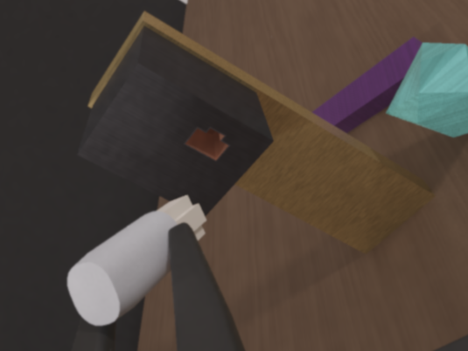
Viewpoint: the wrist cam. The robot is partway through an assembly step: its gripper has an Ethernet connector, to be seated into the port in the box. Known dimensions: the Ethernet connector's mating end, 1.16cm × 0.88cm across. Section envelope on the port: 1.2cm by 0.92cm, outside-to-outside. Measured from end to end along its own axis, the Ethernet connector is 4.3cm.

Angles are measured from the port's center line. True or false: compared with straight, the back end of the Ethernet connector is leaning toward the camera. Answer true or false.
true

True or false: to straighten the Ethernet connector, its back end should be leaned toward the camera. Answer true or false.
false

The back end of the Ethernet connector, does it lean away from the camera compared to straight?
No

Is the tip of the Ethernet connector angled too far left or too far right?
Too far right

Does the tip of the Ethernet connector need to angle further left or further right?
Further left

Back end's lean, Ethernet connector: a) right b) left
b

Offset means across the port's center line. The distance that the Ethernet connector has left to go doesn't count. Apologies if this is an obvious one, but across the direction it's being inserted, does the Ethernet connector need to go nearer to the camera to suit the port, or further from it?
nearer

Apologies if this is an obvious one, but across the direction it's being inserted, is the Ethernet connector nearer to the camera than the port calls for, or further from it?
further

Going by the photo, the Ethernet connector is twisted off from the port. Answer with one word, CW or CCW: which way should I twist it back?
CCW

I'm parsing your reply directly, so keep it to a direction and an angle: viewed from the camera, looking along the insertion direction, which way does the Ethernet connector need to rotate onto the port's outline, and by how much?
counterclockwise 23°

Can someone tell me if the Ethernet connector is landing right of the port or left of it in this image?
It's landing left of it.

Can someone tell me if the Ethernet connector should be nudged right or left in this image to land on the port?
It should be nudged right.
